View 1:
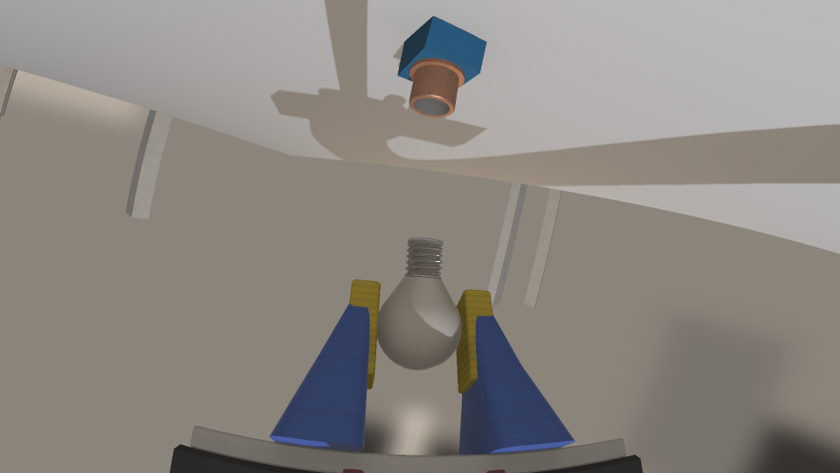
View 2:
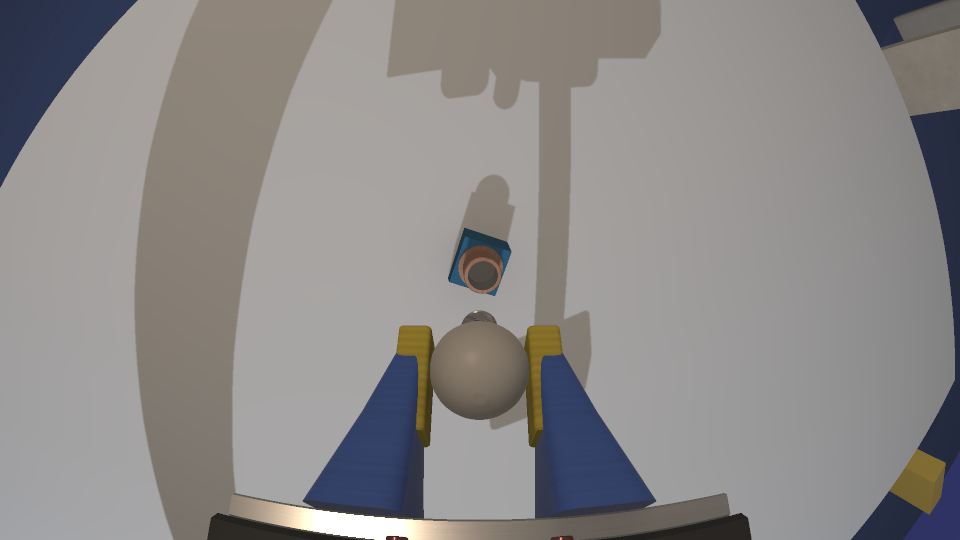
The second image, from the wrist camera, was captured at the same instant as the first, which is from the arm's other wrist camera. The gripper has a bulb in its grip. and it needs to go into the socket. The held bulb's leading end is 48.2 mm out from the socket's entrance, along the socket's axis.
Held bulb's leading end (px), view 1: (425, 240)
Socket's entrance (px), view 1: (431, 107)
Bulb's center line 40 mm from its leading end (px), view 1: (415, 366)
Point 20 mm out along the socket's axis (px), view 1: (423, 158)
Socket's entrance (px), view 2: (482, 275)
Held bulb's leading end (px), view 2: (479, 326)
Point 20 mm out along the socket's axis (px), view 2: (487, 290)
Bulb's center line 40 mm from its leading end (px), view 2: (479, 397)
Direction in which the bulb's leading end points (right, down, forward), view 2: [0.00, -0.31, 0.95]
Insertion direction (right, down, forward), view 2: [-0.07, -0.26, 0.96]
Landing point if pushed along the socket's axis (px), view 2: (471, 282)
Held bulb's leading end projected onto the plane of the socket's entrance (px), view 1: (446, 106)

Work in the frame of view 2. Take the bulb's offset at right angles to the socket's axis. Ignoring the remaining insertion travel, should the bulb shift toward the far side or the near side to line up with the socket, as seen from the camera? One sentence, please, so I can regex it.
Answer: It should shift toward the near side.

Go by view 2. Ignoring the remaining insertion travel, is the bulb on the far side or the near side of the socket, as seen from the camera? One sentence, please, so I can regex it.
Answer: It is on the far side.

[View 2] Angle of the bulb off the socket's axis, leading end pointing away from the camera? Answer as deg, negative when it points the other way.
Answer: -2

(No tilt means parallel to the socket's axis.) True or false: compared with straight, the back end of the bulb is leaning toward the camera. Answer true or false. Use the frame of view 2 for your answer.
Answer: false

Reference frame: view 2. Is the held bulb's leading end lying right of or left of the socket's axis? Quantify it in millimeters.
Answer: Left, 5.5 mm

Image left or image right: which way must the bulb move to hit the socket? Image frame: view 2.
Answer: Image right
